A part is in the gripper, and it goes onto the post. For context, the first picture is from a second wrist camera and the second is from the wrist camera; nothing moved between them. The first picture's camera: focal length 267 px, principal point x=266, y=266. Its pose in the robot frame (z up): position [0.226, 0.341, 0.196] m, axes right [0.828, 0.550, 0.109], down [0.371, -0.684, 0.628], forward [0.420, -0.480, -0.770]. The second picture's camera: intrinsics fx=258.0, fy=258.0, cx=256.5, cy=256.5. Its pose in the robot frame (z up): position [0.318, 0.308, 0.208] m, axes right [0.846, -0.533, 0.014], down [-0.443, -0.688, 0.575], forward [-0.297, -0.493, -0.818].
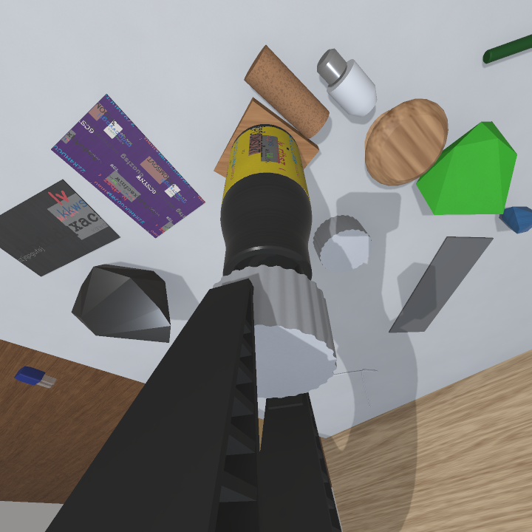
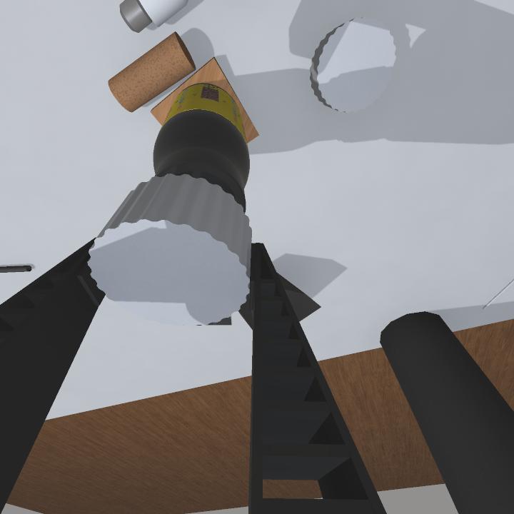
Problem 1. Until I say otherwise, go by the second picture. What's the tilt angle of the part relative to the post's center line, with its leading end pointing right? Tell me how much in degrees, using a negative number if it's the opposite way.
7
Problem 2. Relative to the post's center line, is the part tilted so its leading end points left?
no
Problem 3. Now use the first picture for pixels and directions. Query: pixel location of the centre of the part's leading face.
x=266, y=309
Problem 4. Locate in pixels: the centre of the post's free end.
x=267, y=279
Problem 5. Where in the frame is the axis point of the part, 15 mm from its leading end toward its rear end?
x=265, y=344
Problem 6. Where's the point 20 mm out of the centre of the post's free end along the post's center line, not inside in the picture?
x=268, y=320
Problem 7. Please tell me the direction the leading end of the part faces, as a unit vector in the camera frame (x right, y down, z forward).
[0.03, -0.66, 0.75]
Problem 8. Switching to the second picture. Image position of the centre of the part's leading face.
x=188, y=233
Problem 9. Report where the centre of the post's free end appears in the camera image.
x=198, y=208
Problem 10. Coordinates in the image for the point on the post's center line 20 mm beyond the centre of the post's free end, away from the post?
x=195, y=239
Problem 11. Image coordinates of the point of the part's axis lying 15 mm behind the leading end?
x=179, y=263
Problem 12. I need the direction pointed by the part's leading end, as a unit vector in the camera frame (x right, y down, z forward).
[0.01, -0.68, 0.73]
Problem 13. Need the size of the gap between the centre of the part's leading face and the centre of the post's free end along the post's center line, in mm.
17
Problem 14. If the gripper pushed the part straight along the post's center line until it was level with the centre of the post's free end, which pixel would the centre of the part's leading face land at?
x=192, y=207
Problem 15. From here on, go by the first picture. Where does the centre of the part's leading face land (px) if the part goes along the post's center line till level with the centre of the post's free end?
x=265, y=276
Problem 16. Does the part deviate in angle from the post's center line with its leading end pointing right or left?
right
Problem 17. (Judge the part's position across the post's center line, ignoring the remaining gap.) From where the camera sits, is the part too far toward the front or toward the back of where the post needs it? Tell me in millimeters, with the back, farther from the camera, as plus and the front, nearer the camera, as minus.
-2 mm
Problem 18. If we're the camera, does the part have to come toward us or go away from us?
away from us
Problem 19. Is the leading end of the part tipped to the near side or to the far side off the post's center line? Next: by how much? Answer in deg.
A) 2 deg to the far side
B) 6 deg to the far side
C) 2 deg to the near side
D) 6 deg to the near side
B
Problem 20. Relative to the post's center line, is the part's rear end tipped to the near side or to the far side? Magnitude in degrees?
6 deg to the near side
